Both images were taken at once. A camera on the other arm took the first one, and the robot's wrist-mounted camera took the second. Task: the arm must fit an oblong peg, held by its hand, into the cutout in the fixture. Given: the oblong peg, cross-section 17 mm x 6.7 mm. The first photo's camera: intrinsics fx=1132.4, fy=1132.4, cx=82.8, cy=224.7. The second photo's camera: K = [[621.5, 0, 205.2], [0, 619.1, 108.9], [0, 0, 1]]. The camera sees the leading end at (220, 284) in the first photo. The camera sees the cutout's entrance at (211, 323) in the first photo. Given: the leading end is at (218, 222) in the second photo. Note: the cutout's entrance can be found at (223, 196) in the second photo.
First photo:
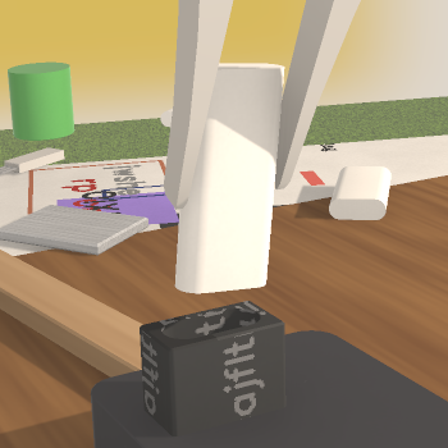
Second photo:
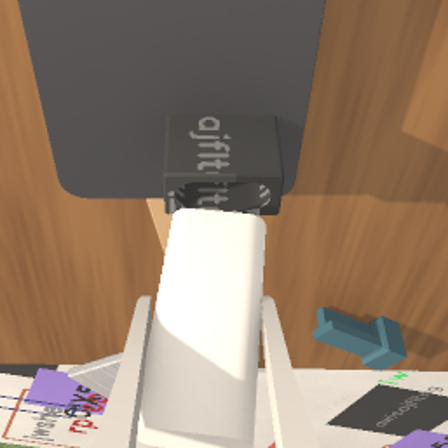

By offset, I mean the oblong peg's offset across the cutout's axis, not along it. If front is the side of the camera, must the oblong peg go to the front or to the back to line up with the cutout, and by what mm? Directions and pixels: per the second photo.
To the back, 2 mm.
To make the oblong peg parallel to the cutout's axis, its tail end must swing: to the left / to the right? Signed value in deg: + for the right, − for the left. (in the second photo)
6.6
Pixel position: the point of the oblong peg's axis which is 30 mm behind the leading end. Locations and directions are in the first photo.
(233, 111)
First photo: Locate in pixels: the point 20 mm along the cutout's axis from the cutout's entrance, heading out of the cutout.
(207, 214)
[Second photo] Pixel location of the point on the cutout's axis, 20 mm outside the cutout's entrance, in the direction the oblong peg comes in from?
(225, 288)
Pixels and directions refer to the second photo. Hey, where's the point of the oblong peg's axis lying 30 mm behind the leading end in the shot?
(198, 387)
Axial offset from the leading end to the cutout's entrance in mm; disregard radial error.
8 mm
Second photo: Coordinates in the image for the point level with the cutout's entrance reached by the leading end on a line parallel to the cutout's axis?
(218, 189)
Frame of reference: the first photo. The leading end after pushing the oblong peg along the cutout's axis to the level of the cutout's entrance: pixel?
(222, 326)
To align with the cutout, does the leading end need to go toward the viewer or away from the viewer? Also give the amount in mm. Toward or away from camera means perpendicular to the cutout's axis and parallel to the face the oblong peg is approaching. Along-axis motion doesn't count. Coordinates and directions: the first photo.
away, 1 mm
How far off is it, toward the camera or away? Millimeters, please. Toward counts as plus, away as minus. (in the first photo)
+1 mm
